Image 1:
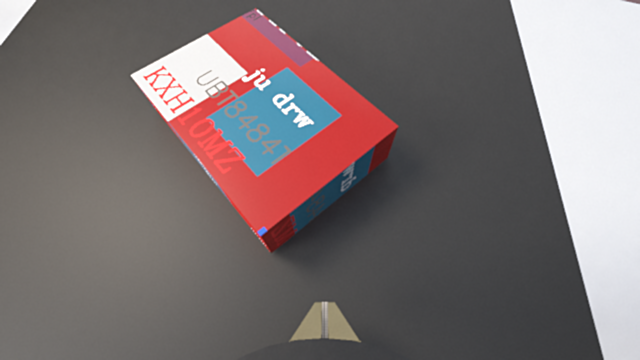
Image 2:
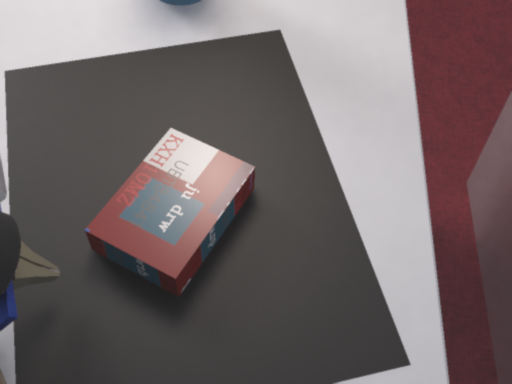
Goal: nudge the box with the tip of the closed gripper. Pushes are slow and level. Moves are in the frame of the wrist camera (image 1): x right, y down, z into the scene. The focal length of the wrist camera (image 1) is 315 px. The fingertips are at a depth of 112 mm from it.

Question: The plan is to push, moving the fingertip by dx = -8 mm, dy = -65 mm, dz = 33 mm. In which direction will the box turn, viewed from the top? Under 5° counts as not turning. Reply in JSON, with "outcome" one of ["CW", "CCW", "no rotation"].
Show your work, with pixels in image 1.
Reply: The push goes from [324, 310] to [305, 139].
In image 1, it goes mostly up.
The center of mass is at [262, 117]. Projected to the push's height, it's at [260, 109].
The push's line passes right of the center of mass.
Pushing up, right of the center of mass, turns it counterclockwise.
Answer: {"outcome": "CCW"}

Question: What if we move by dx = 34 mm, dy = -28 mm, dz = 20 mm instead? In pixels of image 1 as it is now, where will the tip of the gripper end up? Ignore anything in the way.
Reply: [404, 224]
